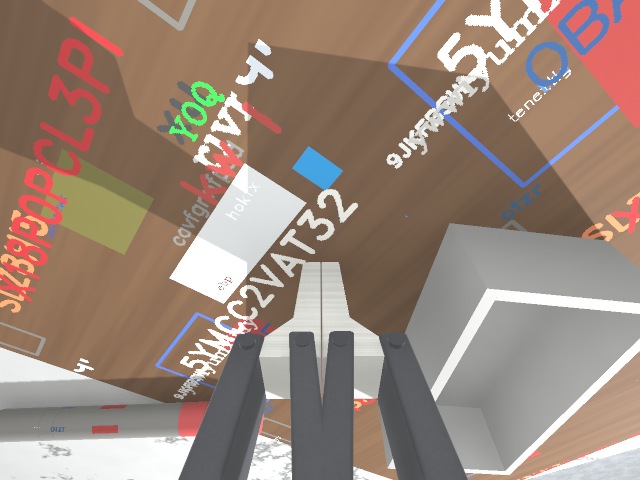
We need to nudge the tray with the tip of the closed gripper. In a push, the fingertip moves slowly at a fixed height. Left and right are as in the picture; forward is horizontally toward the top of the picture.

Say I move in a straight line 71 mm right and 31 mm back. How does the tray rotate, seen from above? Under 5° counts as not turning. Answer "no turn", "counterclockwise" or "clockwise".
clockwise

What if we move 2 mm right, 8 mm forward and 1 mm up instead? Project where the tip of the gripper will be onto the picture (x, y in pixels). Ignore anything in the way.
(325, 269)
